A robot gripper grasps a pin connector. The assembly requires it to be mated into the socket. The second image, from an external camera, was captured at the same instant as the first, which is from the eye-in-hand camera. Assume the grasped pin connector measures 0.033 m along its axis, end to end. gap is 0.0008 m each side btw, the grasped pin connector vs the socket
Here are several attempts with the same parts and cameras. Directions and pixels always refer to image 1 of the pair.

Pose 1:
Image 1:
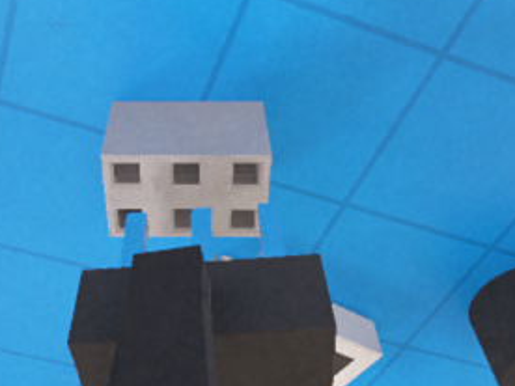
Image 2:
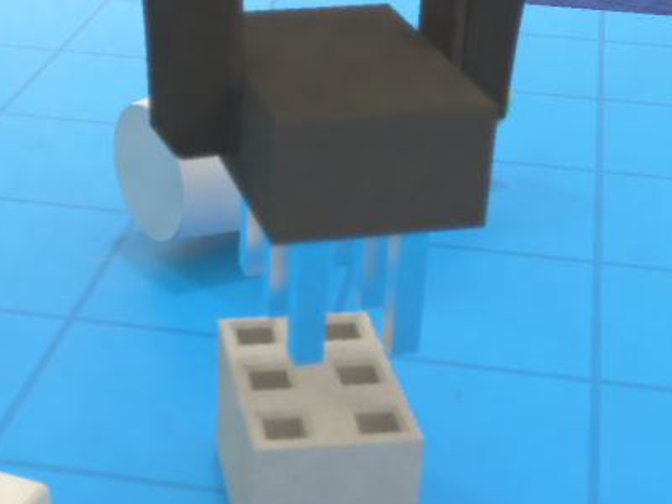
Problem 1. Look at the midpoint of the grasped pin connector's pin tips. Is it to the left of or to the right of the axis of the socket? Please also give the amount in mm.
right, 3.7 mm
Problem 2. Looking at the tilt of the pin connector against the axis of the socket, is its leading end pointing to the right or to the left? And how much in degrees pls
0 degrees
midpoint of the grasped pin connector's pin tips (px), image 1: (205, 239)
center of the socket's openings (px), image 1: (186, 199)
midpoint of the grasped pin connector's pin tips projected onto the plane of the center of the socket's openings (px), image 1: (204, 198)
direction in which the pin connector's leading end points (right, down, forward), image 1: [0.00, -0.59, 0.81]

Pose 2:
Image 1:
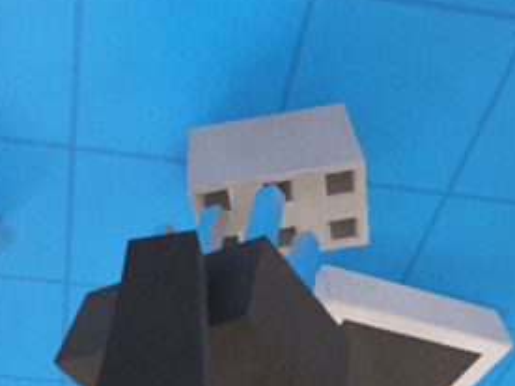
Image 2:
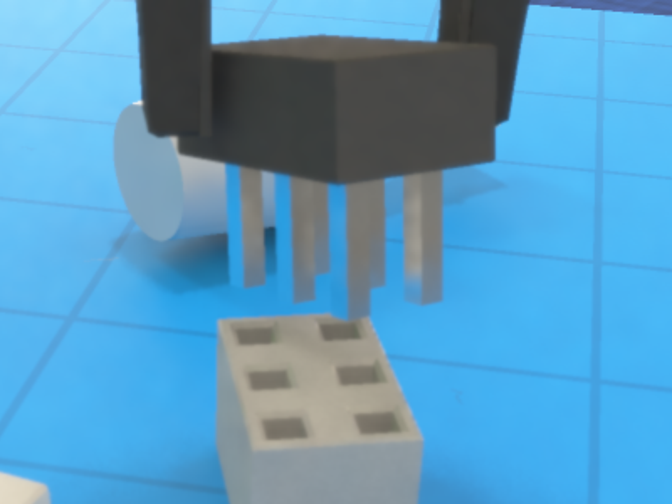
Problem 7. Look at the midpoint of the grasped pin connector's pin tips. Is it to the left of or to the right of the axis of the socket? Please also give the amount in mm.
left, 9.3 mm
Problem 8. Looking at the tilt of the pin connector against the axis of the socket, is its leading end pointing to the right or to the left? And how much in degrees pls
right, 15 degrees
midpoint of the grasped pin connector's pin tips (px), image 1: (234, 235)
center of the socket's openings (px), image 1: (281, 218)
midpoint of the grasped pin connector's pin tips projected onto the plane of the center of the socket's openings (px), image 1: (232, 210)
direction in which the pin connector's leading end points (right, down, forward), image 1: [0.24, -0.63, 0.74]

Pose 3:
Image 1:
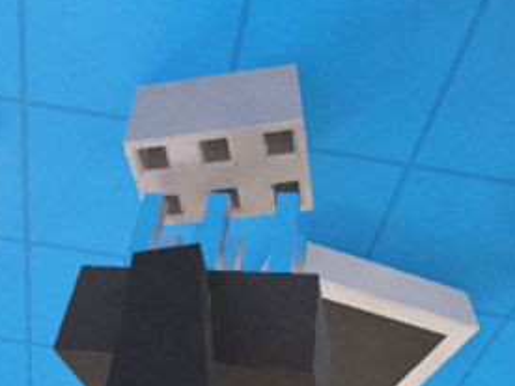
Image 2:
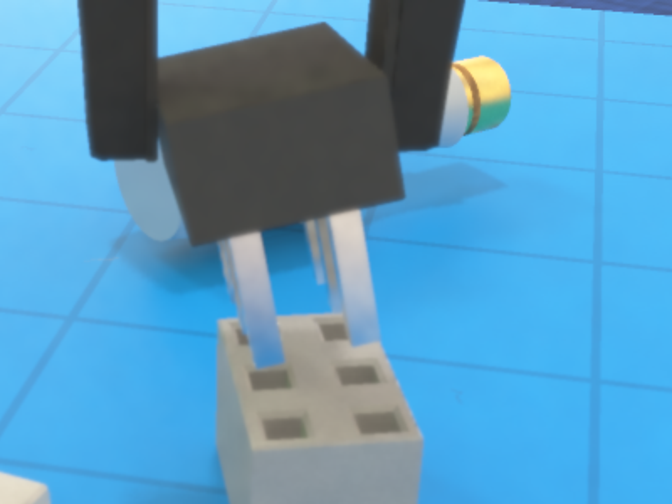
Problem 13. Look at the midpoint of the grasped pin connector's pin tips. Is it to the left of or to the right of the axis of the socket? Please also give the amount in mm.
right, 1.5 mm
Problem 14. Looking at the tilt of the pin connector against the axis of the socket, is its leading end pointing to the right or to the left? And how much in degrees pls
right, 6 degrees
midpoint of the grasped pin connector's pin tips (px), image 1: (226, 219)
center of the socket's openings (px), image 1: (220, 178)
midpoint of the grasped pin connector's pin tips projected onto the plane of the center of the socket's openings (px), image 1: (228, 187)
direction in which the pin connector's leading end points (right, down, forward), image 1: [0.18, -0.75, 0.64]

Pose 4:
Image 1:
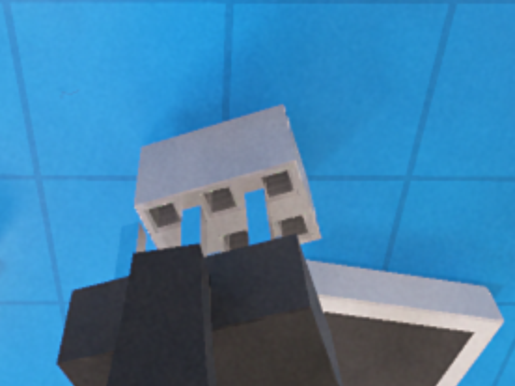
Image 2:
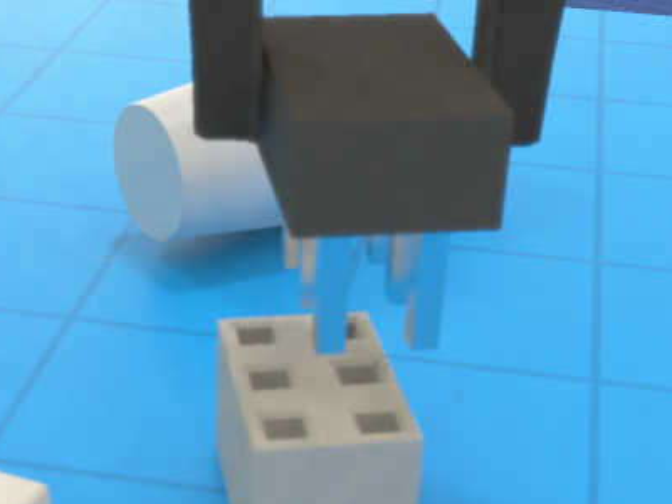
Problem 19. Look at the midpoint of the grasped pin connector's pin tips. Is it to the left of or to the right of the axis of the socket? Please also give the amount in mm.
left, 5.0 mm
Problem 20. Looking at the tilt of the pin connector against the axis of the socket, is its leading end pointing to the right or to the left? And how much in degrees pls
0 degrees
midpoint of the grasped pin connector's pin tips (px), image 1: (204, 237)
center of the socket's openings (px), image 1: (229, 223)
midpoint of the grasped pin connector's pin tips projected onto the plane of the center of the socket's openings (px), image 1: (204, 207)
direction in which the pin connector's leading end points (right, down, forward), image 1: [0.00, -0.59, 0.81]
